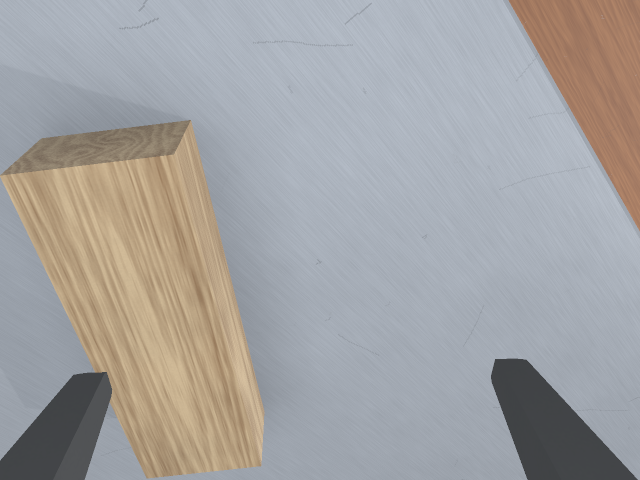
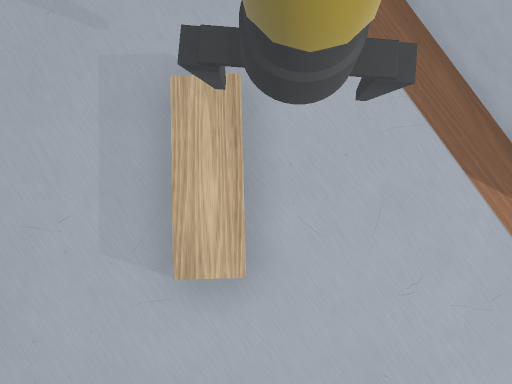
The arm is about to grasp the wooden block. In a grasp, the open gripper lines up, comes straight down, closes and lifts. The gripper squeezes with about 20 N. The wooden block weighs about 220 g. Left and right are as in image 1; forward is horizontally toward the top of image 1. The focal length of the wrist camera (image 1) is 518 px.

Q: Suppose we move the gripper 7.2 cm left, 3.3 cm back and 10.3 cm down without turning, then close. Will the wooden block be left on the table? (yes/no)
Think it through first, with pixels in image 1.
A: Open fingertips: [32, 262] and [251, 257]
Their height above the table: 0.4 cm
Way in: clear.
The fingers overlap it by 3.1 cm from their tips.
Width at the pads: 6.2 cm
Once gripped, the pads press on it about 10° from head-on.
Weight: about 220 g
Center of mass: [165, 323], 2.7 cm horizontally from the middle of where it's gripped
The pads can hold that.
Answer: no
